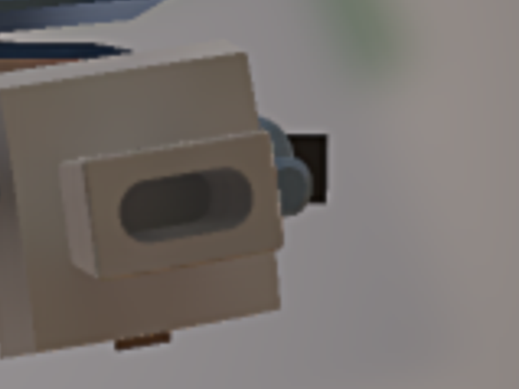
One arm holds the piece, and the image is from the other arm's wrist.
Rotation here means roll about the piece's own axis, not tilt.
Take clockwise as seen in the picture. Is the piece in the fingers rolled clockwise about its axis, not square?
no

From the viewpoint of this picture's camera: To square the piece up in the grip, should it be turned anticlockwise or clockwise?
clockwise

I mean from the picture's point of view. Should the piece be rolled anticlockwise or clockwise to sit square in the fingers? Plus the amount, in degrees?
clockwise, 8 degrees

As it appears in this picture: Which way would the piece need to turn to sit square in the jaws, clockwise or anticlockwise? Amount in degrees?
clockwise, 8 degrees
